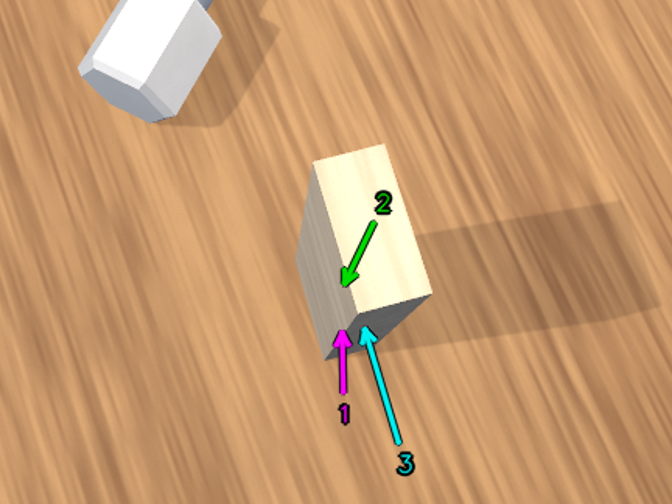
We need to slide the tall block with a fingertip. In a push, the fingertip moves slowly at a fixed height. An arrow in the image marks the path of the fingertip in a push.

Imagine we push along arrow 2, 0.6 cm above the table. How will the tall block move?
It slides, and turns counterclockwise by about 25° (seen from above).
